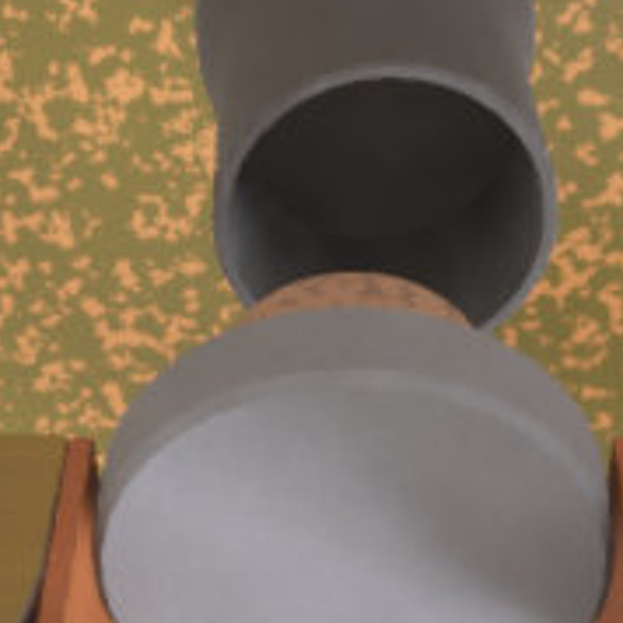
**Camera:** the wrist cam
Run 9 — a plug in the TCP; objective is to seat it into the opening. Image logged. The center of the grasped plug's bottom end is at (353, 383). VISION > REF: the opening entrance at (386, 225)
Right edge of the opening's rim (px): (545, 211)
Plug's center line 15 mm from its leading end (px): (353, 489)
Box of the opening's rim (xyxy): [226, 77, 543, 357]
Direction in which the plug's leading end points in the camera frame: [0.00, -0.70, 0.71]
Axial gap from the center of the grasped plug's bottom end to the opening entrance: 20 mm
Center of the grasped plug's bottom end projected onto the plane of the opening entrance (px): (345, 272)
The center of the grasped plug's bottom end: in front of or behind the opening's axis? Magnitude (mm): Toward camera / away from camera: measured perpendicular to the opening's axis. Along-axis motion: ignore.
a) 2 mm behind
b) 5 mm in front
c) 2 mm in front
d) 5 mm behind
d
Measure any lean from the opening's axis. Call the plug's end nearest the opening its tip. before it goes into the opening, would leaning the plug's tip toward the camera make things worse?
yes
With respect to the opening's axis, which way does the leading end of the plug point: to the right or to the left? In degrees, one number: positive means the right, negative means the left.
3
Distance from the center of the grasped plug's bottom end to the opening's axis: 7 mm
